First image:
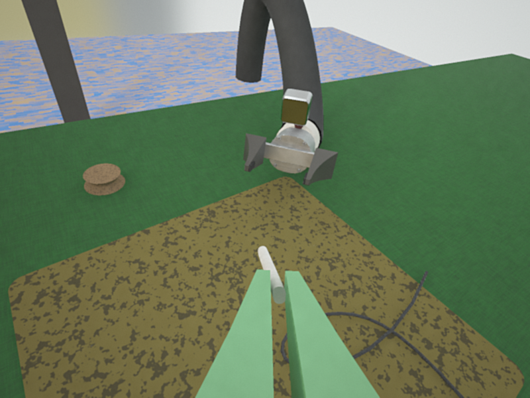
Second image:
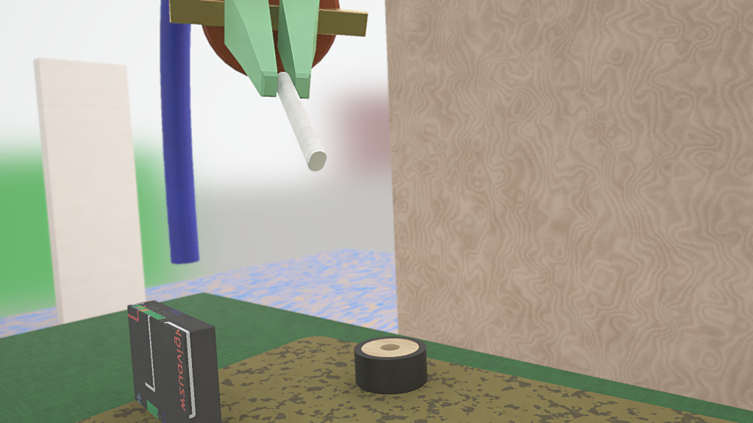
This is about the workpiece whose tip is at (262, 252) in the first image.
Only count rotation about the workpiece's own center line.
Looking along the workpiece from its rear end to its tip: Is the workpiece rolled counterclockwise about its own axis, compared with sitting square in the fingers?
yes

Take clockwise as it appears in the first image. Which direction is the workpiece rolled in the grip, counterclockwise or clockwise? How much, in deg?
counterclockwise, 13.0°

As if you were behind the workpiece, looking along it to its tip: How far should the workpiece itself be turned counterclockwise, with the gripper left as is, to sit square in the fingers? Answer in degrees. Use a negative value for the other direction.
-13.0

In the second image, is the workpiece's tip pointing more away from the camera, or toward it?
toward
